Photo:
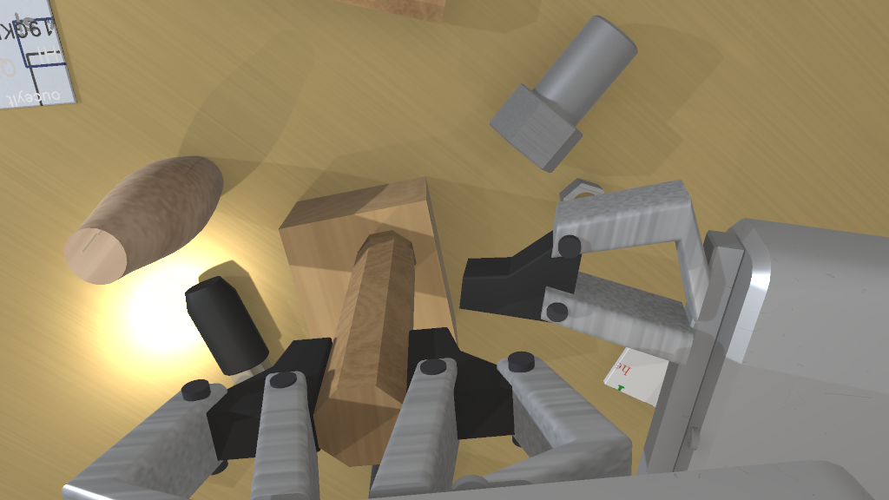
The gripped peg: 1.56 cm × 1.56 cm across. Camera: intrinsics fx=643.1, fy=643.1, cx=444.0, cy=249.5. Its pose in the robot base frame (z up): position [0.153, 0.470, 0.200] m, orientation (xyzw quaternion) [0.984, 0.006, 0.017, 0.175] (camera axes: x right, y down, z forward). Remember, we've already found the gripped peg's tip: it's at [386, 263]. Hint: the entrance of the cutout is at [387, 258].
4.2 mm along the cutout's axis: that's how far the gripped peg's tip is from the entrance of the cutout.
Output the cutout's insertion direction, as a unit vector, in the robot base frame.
[0.00, 0.00, -1.00]

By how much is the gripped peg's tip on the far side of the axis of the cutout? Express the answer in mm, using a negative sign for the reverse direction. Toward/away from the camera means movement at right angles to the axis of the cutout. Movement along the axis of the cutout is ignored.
-0.1

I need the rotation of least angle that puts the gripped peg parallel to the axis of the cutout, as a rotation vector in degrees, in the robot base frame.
[0, 0, 0]

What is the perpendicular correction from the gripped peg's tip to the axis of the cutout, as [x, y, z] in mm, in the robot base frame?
[0.0, -0.1, 0.0]
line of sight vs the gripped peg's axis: 22°
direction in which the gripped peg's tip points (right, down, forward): [-0.03, -0.35, 0.94]
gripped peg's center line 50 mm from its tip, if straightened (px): [373, 351]
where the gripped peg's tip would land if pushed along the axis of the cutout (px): [386, 257]
